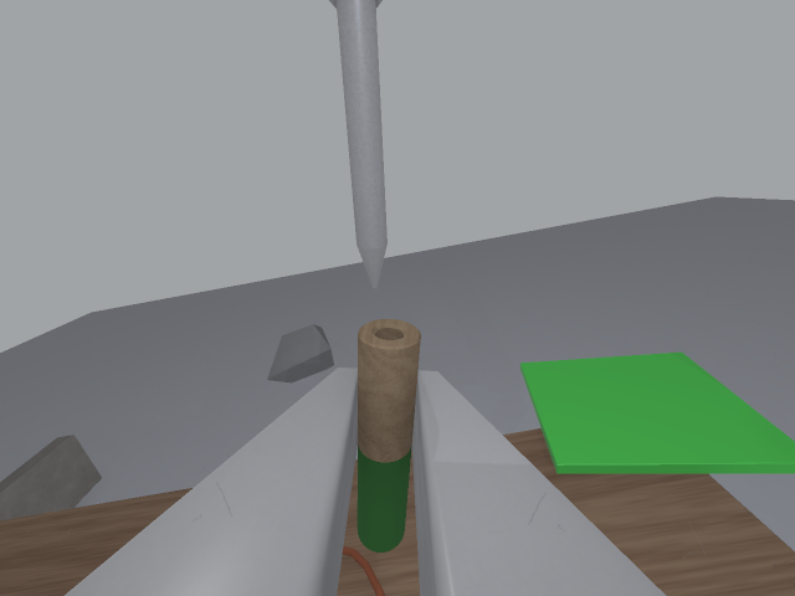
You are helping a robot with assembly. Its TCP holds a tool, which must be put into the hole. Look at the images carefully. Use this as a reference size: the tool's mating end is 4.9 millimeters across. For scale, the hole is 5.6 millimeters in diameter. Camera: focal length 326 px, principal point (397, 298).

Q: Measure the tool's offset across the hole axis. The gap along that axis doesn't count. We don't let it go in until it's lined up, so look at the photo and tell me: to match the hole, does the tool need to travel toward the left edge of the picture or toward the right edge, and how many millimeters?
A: Toward the right edge, 2.9 mm
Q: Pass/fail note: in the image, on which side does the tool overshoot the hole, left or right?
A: Left
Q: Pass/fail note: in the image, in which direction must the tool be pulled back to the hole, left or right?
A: Right
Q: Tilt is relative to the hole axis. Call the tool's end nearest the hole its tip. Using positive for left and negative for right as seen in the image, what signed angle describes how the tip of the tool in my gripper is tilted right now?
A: -4.8°
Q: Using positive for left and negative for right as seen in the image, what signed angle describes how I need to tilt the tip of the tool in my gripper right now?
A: 4.8°
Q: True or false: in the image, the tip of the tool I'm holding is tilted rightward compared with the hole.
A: True
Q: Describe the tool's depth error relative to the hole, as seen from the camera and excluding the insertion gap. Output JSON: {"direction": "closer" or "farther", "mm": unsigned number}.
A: {"direction": "closer", "mm": 4.8}
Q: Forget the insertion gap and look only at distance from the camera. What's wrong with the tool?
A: Too close to the camera.
